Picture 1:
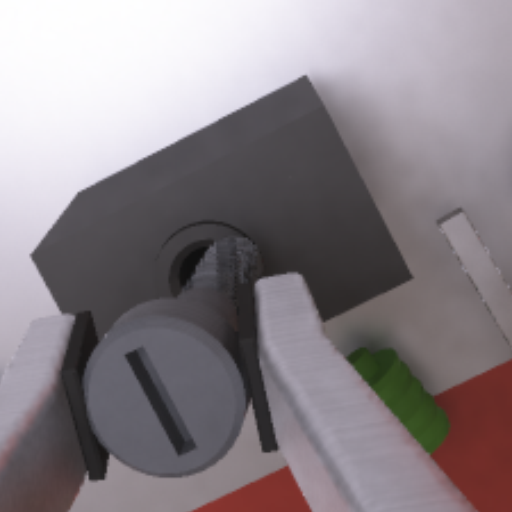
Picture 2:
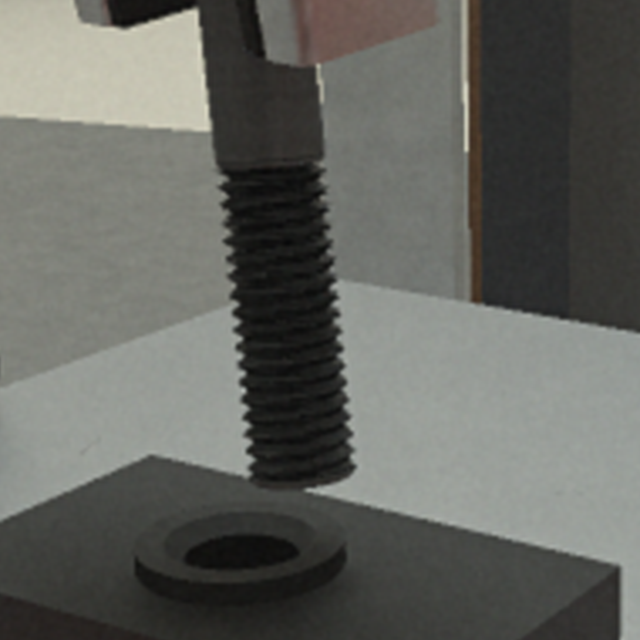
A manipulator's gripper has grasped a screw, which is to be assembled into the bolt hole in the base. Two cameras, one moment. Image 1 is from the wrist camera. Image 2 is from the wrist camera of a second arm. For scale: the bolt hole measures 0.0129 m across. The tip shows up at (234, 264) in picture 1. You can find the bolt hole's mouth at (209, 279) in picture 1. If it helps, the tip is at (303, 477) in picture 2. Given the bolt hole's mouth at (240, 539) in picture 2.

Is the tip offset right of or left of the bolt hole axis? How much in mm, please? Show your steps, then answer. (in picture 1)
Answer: Tip at (234, 264), bolt hole at (209, 279)
Gap along the axis ≈ 8.2 mm
Pushed straight in, it lands at (234, 253)
Its miss has a component of 23.1 px right
Scale that way ≈ 4.86 px/mm
Offset = 23.1 / 4.86 = 4.8 mm
Answer: Right, 4.8 mm

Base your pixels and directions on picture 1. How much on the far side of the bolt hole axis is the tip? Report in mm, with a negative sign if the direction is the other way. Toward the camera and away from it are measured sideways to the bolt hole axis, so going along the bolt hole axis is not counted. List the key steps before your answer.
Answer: Picture 1: tip at (234, 264), bolt hole at (209, 279)
Picture 2: tip at (303, 477), bolt hole at (240, 539)
Let g be the gap along the axis, d the offset away from picture 1's camera, and s the offset to the right in picture 1
s ≈ 4.8 mm
In picture 1 it looks -3.5 mm out along the axis: 0.28 g + 0.96 d - 0.04 s = -3.5
In picture 2 it looks 6.5 mm out along the axis: 0.92 g - 0.12 d - 0.37 s = 6.5
Solving: g = 8.2 mm, d = -5.8 mm
Answer: -5.8

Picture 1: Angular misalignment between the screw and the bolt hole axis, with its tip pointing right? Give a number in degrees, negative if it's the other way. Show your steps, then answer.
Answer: Tip at (234, 264)
50 mm back along its center line: (186, 353)
If it were straight, that would be at (230, 354)
The difference has a component of 44.1 px left
At about 6.59 px/mm, that's 44.1 / 6.59 = 6.7 mm
Its rear end leans asin(6.7 / 50) = 8° that way, so its tip points right
Answer: 8
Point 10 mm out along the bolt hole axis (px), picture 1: (207, 293)
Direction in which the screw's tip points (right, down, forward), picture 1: [0.19, -0.11, 0.98]
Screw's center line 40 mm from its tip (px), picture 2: (265, 111)
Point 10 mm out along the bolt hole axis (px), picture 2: (236, 456)
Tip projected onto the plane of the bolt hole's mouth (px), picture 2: (306, 545)

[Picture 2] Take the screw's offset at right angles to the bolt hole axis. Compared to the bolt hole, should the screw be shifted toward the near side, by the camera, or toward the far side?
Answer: Toward the far side, 2.6 mm.

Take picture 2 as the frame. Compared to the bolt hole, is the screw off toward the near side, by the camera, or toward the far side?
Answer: Toward the near side, 2.6 mm.
